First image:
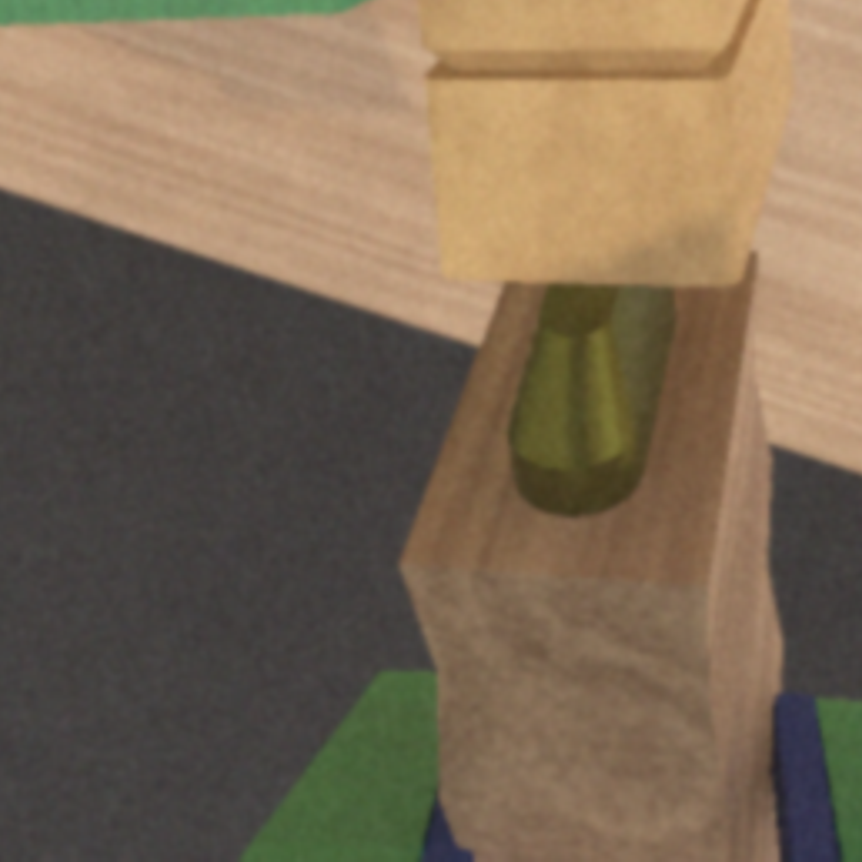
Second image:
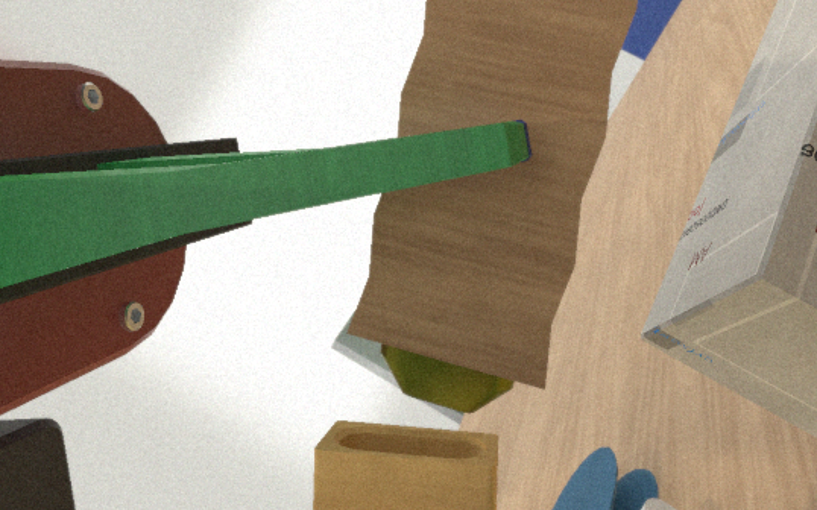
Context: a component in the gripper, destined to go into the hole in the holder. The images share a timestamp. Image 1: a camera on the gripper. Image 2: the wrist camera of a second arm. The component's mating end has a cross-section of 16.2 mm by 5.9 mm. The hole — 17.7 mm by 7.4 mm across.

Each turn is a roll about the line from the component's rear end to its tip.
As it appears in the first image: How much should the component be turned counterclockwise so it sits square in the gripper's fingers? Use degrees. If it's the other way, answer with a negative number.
7
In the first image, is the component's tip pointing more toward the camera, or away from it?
toward
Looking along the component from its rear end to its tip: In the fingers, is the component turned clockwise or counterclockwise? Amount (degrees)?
7° counterclockwise
